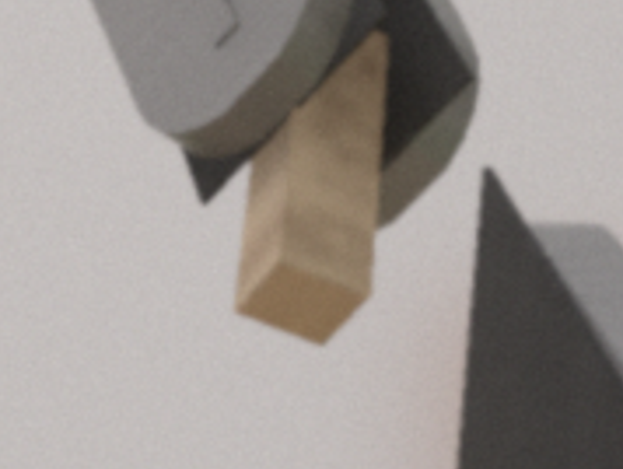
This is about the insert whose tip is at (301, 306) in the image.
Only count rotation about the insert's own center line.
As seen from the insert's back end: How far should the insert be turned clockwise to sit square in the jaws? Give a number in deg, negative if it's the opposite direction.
-18
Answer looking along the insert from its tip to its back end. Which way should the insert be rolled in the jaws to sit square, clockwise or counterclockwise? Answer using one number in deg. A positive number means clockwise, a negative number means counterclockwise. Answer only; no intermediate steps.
18
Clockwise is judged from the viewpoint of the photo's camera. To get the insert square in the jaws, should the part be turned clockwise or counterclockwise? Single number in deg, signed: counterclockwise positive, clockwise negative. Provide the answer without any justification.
-18
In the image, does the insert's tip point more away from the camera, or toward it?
Toward
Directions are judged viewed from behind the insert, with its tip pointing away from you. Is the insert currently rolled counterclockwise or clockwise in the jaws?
Clockwise
